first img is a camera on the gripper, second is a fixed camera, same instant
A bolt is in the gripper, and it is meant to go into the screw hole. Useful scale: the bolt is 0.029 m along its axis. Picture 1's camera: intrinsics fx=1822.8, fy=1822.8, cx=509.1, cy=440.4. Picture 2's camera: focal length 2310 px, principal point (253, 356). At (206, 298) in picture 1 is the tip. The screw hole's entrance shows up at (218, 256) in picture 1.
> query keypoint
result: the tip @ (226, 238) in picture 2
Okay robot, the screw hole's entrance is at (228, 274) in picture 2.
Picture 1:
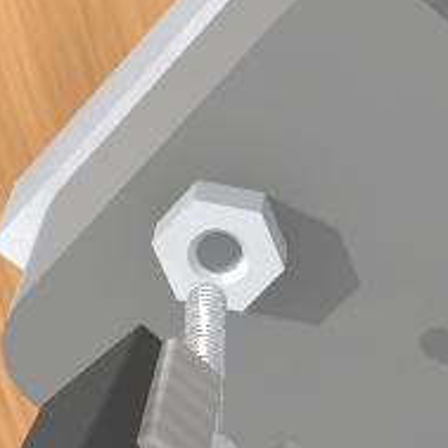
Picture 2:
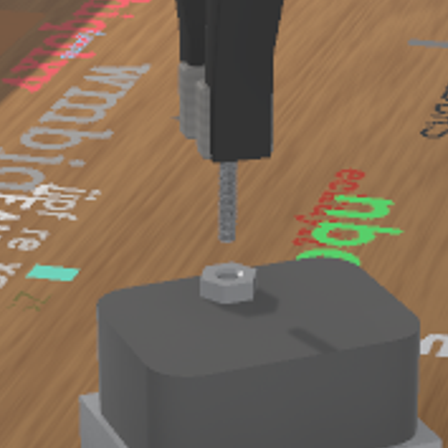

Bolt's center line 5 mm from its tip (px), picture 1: (205, 327)
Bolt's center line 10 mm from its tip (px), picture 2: (227, 198)
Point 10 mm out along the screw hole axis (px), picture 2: (228, 232)
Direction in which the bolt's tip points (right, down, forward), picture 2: [-0.02, 0.86, 0.51]
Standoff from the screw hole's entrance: 8.4 mm
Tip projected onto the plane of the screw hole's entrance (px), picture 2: (227, 273)
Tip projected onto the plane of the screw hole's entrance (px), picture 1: (214, 256)

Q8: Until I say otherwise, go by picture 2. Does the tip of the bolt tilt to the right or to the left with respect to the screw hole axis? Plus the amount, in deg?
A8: 1 degree left

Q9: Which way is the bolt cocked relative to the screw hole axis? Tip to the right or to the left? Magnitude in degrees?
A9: 1 degree left

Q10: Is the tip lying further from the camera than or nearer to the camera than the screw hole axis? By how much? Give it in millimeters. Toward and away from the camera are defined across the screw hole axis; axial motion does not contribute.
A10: 0.2 mm further

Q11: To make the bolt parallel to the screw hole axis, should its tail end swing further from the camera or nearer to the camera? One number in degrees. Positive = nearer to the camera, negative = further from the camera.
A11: -5
